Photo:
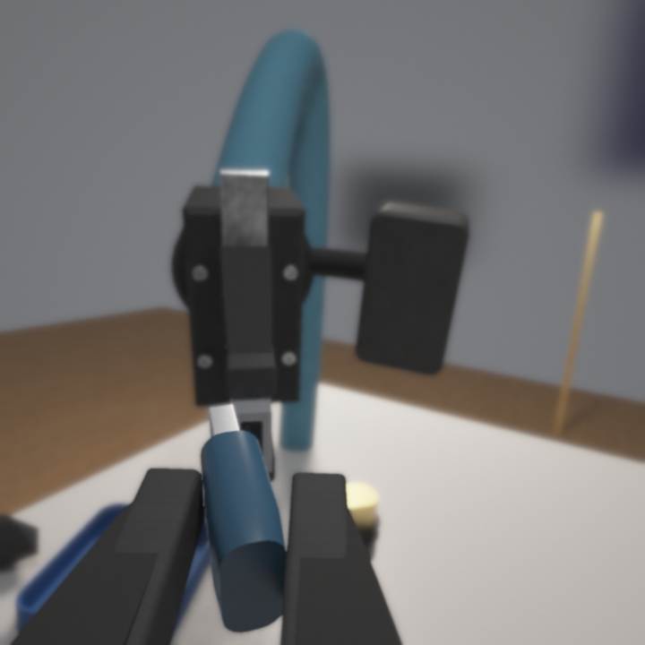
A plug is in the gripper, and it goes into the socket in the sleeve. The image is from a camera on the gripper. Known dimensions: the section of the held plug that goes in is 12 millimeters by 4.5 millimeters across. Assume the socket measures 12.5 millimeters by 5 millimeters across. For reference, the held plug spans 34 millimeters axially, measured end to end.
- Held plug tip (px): [221, 432]
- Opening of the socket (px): [251, 444]
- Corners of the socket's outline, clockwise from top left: [239, 421], [262, 420], [262, 465], [241, 467]
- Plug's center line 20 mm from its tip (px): [237, 508]
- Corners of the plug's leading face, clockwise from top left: [208, 406], [233, 403], [234, 456], [211, 460]
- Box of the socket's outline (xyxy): [239, 420, 262, 467]
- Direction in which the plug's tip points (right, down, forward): [-0.30, -0.39, 0.87]
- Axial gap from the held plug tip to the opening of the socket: 0.014 m
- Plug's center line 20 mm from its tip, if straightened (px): [218, 511]
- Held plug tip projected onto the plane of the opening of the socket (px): [223, 392]

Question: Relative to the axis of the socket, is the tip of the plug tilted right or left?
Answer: Left

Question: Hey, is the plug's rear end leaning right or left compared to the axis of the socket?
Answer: Right

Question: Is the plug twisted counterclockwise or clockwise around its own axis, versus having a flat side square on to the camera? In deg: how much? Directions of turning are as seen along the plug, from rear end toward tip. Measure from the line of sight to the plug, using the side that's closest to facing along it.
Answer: 7 deg clockwise

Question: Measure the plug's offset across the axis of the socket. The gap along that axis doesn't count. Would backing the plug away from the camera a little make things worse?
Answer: No
